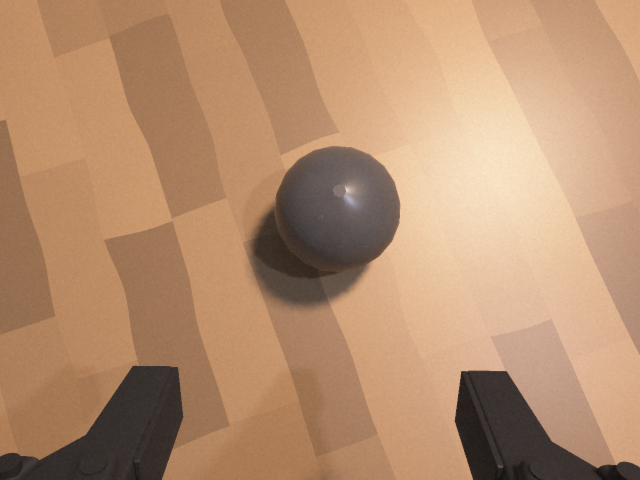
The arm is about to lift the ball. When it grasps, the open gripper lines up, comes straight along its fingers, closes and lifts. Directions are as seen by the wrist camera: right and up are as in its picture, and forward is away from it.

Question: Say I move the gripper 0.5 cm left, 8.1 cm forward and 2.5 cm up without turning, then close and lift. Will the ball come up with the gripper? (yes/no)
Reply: no
